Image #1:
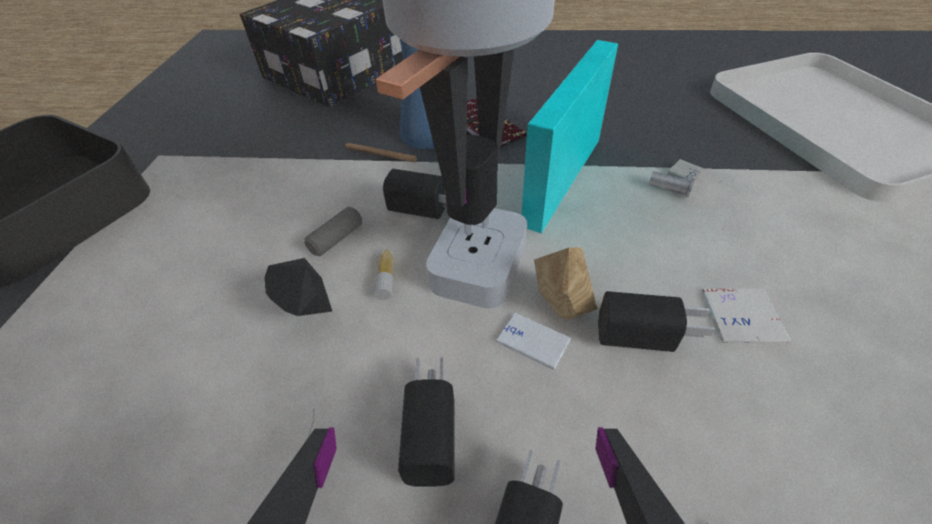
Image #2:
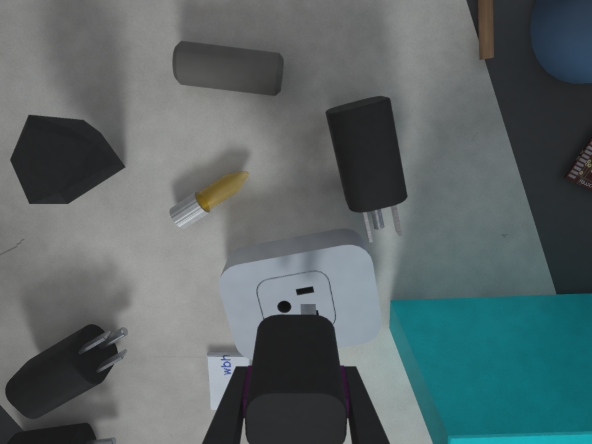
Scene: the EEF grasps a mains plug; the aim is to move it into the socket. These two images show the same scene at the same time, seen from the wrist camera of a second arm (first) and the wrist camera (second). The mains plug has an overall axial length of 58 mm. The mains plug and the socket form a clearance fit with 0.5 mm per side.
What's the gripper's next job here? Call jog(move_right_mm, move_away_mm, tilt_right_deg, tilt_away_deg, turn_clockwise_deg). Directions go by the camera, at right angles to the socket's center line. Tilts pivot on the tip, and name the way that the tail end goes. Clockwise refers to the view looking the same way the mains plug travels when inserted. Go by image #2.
jog(0.3, 1.8, 0, 0, -11)
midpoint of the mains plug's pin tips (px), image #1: (472, 227)
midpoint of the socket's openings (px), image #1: (475, 243)
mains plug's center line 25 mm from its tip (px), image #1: (471, 196)
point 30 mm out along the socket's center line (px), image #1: (475, 209)
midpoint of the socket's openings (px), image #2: (296, 304)
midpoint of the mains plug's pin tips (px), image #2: (296, 318)
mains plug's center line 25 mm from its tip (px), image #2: (296, 355)
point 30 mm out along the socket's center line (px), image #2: (296, 344)
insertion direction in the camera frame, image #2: [0.00, -0.33, 0.94]
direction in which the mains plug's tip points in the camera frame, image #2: [0.00, -0.33, 0.94]
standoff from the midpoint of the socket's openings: 1.40 cm
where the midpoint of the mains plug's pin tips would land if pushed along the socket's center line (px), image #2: (296, 301)
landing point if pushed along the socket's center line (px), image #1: (473, 243)

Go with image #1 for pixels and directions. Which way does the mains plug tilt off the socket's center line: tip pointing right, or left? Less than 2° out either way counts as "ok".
ok
